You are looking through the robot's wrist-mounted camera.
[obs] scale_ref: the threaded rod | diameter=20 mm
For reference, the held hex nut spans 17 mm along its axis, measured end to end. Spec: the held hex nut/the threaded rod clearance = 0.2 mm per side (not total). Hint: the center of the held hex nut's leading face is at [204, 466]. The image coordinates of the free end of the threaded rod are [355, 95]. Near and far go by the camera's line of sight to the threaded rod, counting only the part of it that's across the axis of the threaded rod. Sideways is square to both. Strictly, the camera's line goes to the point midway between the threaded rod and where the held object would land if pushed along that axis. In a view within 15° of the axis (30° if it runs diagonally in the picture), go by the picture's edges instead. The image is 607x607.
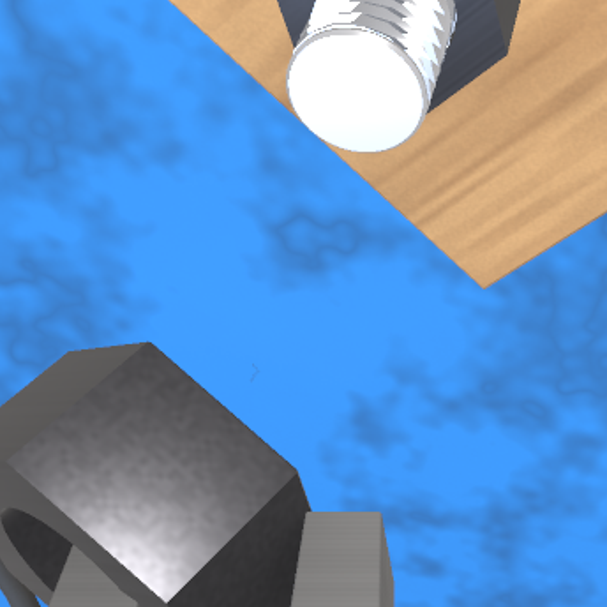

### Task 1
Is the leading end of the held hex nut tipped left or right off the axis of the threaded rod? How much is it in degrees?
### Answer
Right, 24 deg
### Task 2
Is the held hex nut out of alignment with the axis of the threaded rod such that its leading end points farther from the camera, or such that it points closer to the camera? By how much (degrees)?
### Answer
Closer, 17 deg
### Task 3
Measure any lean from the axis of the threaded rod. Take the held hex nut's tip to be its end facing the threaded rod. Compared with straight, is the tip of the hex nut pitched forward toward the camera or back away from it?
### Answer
The tip is pitched forward toward the camera.
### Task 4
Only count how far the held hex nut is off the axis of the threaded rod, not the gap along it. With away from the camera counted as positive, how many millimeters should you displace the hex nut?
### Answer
-6.8 mm
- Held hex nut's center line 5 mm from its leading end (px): [169, 500]
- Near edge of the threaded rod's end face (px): [376, 41]
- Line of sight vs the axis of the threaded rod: 35 deg
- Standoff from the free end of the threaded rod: 62.3 mm
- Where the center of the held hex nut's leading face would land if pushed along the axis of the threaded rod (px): [337, 132]
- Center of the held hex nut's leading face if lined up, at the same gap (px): [224, 428]
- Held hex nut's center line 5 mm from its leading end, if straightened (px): [190, 503]
